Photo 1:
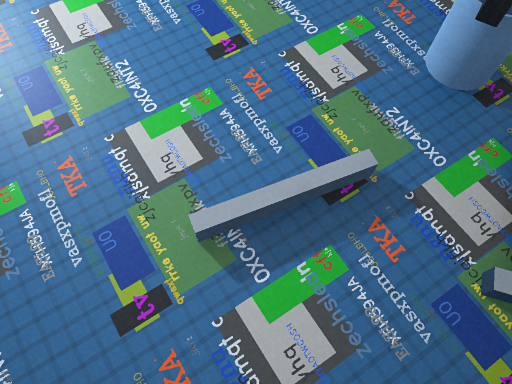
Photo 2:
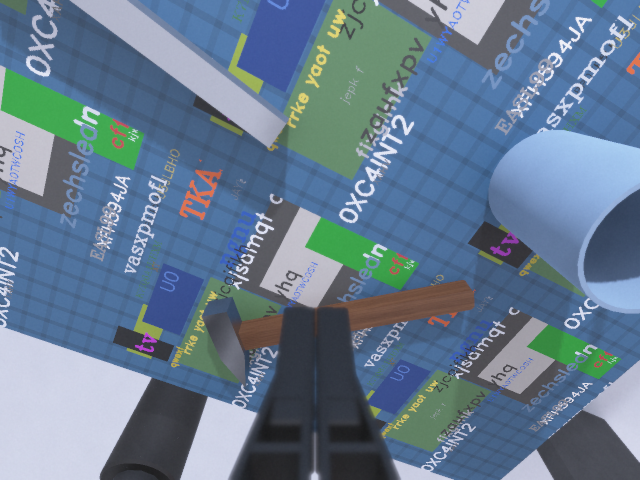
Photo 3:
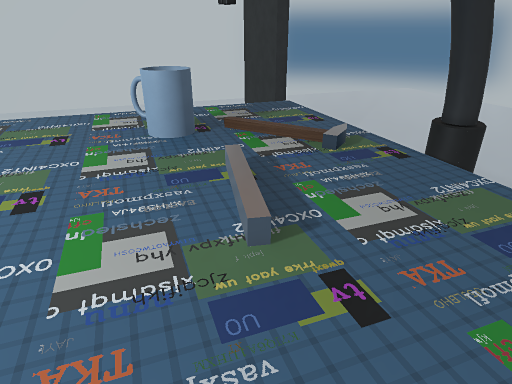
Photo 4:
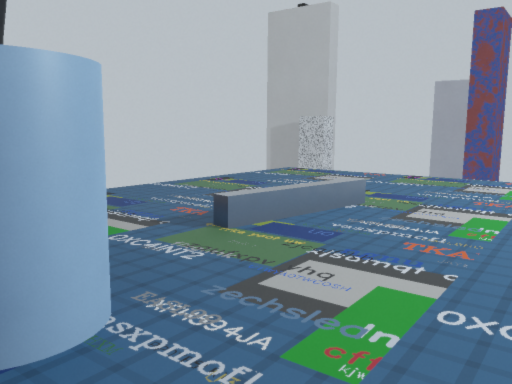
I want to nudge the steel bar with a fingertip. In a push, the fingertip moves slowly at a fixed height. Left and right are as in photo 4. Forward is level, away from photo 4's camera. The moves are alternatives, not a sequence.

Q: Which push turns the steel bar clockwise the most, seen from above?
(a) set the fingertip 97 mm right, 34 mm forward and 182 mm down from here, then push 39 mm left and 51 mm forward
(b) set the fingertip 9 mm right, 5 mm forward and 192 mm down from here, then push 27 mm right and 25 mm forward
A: (a)

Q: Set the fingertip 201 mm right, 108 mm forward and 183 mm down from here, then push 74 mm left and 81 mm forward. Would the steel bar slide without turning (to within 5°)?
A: No.

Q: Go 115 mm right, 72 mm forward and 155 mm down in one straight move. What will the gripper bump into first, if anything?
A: Nothing
